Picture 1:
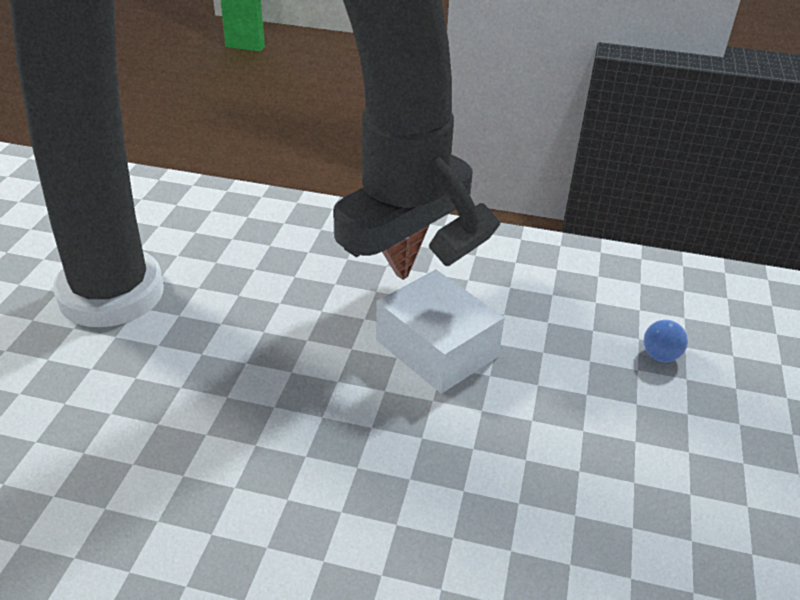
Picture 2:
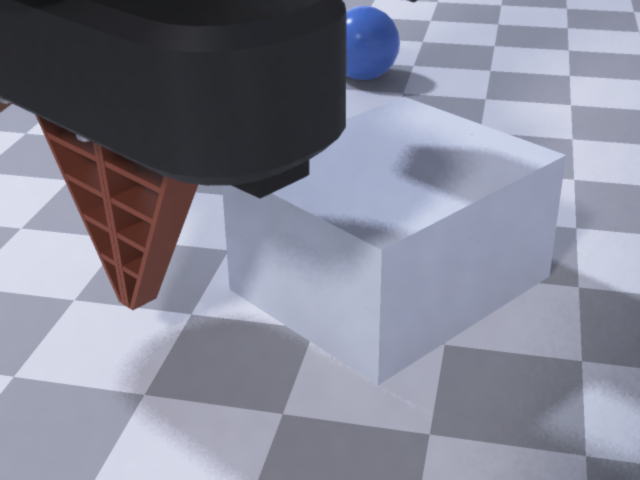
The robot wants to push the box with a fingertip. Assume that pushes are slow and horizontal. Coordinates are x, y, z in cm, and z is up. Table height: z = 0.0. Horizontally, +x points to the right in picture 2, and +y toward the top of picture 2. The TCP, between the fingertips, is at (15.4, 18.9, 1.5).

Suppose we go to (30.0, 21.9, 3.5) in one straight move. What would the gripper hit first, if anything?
The box
